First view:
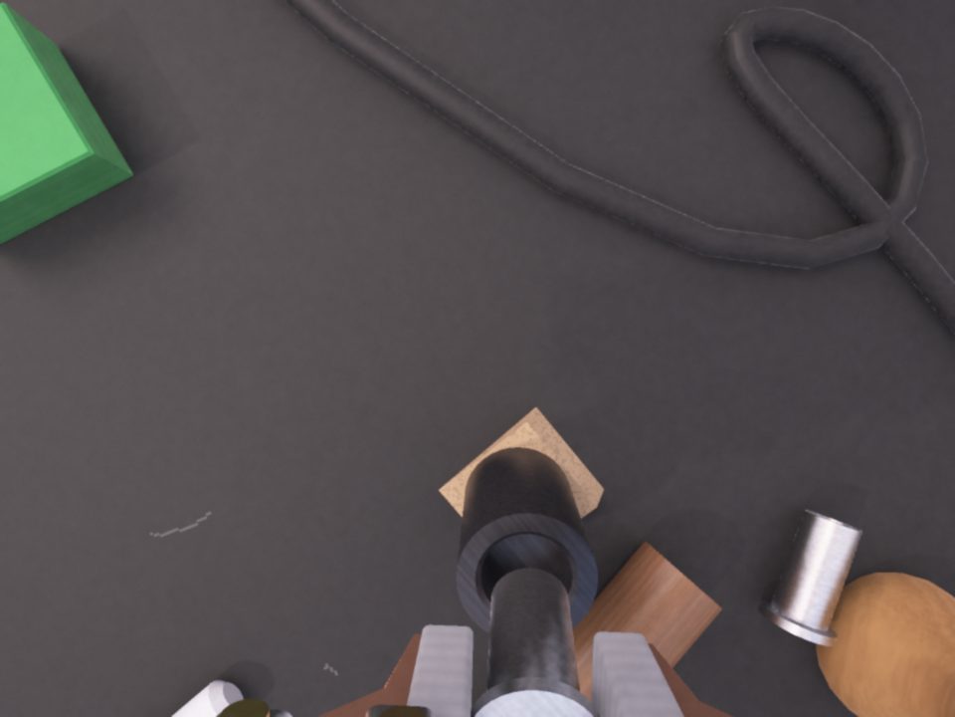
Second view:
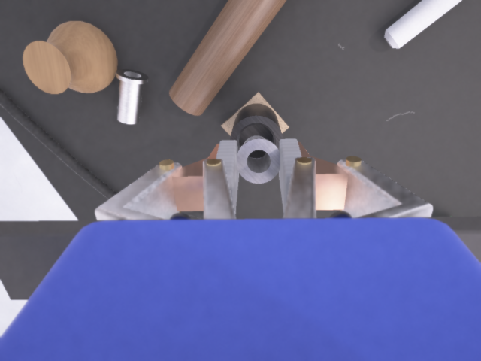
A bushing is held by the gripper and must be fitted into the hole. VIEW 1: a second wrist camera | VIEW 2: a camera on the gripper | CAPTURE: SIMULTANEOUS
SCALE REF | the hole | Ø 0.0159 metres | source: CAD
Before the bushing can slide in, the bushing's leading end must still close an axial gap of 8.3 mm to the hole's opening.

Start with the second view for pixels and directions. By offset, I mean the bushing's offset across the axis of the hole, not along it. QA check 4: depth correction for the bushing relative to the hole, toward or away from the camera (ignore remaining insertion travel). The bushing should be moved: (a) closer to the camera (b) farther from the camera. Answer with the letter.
a
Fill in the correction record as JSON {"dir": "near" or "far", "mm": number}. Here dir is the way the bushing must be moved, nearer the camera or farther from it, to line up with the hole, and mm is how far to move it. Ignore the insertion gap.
{"dir": "near", "mm": 1.1}
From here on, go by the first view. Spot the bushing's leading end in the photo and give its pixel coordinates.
[529, 601]
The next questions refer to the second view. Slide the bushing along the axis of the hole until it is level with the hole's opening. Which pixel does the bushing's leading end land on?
[256, 144]
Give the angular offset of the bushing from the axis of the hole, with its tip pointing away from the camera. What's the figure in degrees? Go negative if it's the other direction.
7
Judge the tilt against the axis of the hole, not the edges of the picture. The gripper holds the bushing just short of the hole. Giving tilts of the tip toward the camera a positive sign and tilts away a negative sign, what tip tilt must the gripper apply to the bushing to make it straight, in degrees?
+7°
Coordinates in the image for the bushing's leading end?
[256, 149]
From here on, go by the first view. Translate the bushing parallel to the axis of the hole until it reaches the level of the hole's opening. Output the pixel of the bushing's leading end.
[526, 574]
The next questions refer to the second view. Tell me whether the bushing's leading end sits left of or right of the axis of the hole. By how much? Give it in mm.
0.1 mm right
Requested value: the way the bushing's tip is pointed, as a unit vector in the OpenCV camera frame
[0.01, -0.25, 0.97]
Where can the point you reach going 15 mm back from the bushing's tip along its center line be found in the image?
[257, 155]
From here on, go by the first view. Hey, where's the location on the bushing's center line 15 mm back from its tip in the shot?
[532, 674]
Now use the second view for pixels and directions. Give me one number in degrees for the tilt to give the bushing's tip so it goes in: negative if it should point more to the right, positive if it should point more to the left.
-2°
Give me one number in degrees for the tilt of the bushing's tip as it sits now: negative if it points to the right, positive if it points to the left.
+2°
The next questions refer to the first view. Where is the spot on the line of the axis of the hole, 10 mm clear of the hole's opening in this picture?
[530, 613]
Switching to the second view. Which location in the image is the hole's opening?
[256, 142]
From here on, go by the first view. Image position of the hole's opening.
[526, 579]
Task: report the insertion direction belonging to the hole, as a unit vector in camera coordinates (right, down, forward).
[0.04, -0.18, 0.98]
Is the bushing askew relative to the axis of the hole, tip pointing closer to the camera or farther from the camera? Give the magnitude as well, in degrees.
6° closer
